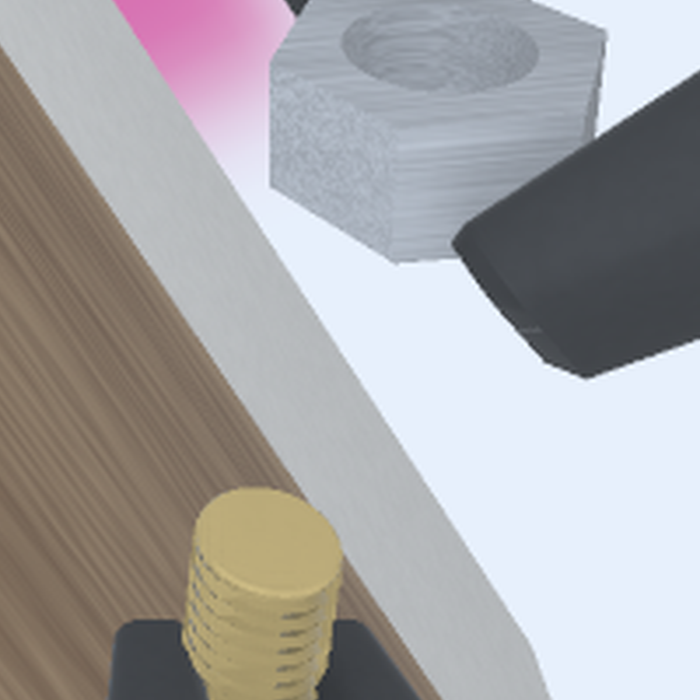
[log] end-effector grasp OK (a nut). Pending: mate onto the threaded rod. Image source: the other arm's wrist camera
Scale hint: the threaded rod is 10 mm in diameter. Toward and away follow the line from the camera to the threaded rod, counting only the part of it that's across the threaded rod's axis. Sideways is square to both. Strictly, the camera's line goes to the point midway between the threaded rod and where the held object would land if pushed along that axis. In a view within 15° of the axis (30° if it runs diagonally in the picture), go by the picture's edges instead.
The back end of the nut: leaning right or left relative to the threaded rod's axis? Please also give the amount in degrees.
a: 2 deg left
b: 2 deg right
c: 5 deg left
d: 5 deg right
c
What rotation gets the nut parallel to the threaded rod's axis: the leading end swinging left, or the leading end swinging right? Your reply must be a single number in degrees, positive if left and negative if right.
5
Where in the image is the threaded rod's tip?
(269, 537)
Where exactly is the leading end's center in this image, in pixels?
(430, 176)
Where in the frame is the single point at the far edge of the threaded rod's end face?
(278, 488)
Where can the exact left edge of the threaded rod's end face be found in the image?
(197, 518)
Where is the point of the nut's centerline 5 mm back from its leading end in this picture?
(434, 100)
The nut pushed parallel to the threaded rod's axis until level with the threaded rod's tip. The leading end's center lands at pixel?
(362, 558)
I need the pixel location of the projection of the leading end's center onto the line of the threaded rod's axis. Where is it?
(322, 159)
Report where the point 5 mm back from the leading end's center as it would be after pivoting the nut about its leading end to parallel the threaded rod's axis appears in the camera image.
(443, 100)
